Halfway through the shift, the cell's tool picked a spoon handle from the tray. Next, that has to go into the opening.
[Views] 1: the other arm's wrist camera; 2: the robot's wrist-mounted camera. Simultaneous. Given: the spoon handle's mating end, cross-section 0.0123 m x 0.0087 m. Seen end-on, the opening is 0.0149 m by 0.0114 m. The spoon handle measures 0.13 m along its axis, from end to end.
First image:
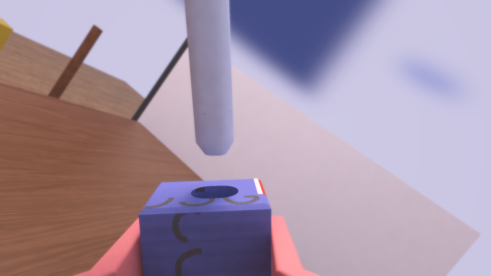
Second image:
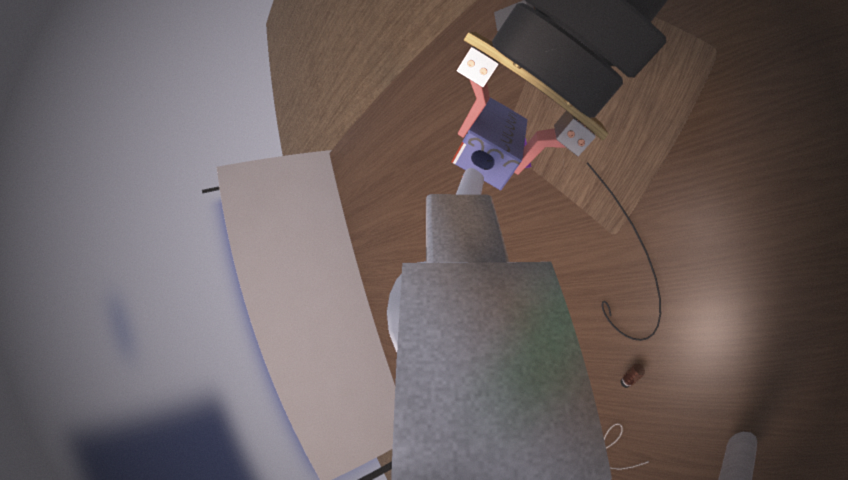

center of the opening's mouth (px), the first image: [214, 191]
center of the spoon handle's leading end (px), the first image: [215, 152]
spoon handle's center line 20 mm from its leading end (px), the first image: [212, 91]
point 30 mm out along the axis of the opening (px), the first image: [210, 95]
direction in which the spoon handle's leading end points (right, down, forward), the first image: [0.02, 0.95, 0.32]
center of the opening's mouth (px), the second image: [482, 160]
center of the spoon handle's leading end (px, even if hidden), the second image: [474, 174]
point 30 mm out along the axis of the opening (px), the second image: [473, 184]
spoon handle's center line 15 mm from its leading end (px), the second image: [471, 184]
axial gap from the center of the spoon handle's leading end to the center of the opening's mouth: 11 mm
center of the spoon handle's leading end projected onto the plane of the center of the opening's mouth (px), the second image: [478, 165]
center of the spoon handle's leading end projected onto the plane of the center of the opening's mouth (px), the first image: [216, 186]

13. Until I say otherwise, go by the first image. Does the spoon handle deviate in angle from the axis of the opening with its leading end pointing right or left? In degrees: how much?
1.1° right

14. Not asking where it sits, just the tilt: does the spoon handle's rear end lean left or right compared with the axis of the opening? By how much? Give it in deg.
1.1° left

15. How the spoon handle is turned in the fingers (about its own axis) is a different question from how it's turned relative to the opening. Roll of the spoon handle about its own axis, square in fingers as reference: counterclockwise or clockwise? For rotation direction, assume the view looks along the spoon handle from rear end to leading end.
clockwise

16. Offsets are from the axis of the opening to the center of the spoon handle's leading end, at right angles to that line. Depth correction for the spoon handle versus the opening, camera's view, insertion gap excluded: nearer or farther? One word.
nearer

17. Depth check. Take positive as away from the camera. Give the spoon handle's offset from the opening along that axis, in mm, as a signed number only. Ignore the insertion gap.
+5

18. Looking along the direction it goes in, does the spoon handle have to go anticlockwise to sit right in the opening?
Yes

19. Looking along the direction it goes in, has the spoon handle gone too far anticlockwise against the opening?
No

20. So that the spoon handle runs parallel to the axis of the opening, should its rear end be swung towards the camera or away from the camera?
away
